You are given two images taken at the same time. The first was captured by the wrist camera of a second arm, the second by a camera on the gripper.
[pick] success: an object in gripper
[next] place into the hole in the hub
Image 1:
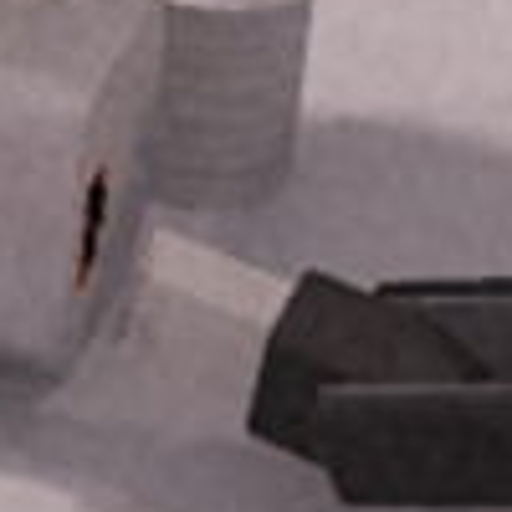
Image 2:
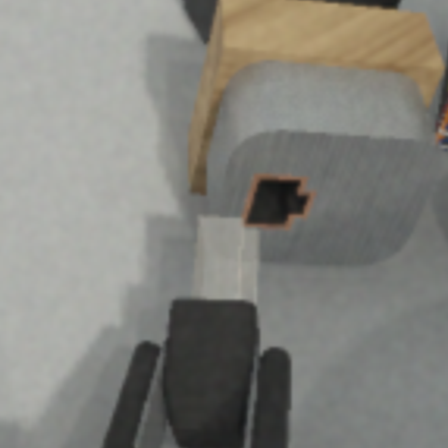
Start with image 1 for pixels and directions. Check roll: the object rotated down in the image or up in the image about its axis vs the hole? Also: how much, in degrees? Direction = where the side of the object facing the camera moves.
down, 14 degrees
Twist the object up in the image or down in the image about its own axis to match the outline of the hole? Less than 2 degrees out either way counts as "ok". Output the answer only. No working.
up
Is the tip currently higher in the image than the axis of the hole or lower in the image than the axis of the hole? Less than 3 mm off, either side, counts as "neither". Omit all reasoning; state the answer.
lower
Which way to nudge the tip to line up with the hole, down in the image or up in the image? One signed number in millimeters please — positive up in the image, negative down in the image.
5
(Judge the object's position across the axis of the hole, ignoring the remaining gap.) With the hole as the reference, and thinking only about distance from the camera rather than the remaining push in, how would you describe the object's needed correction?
Further from the camera
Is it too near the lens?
Yes
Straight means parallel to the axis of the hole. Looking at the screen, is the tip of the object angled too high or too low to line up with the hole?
Too high
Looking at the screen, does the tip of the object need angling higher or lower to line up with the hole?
Lower
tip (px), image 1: (136, 287)
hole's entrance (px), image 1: (90, 226)
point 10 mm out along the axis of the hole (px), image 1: (184, 247)
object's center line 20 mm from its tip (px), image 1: (322, 369)
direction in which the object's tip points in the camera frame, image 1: [-0.88, -0.33, 0.33]
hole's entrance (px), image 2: (272, 202)
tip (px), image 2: (223, 234)
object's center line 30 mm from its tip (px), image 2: (210, 409)
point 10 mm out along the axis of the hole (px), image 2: (278, 249)
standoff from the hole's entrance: 7 mm
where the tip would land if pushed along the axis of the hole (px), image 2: (221, 201)
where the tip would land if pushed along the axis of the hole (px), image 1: (67, 271)
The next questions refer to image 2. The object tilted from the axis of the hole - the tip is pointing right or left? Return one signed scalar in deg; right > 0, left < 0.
7
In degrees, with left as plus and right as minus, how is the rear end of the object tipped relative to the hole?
+7°
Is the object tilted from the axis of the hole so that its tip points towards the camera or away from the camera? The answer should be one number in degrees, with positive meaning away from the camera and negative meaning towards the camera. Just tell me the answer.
-7
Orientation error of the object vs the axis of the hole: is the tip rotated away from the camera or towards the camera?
towards
